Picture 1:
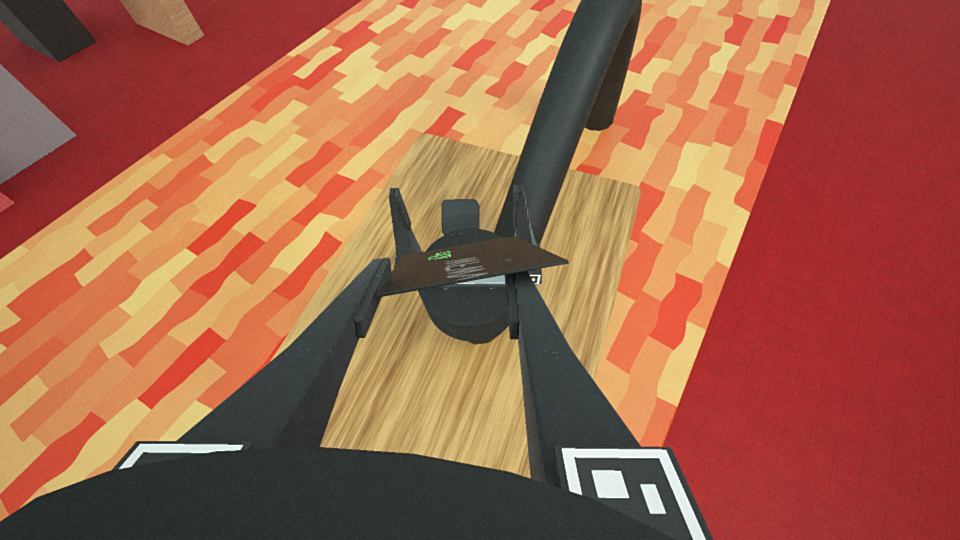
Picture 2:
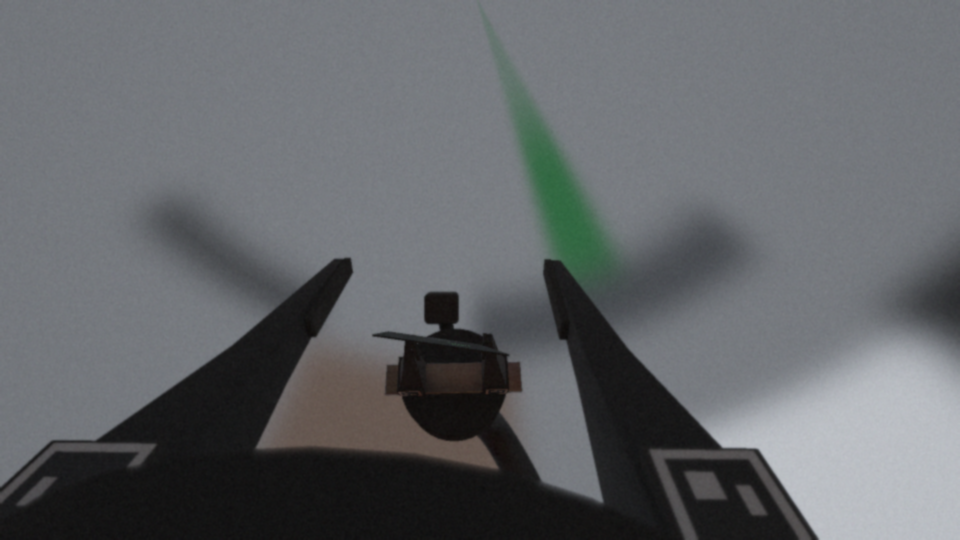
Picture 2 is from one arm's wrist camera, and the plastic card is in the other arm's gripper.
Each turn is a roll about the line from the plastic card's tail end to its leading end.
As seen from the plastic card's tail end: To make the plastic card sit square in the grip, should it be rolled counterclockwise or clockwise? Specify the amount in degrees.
Clockwise, 10°
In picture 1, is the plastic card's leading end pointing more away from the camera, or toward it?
Away
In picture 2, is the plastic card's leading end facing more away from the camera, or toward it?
Toward
